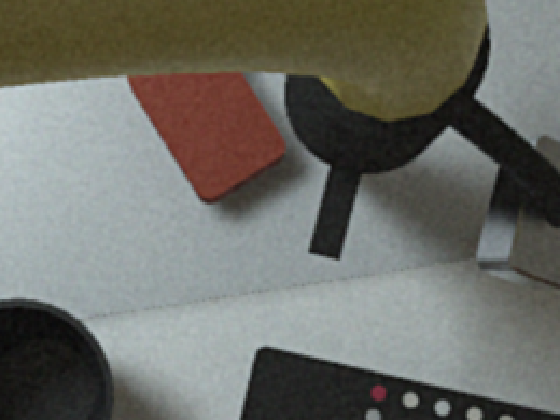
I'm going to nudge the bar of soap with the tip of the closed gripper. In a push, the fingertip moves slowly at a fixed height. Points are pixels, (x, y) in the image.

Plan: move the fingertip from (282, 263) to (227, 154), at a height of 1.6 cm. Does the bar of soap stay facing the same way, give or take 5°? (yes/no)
yes

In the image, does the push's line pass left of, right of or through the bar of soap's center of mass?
Through it

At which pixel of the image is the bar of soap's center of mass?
(206, 115)

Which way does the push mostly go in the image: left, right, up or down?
up
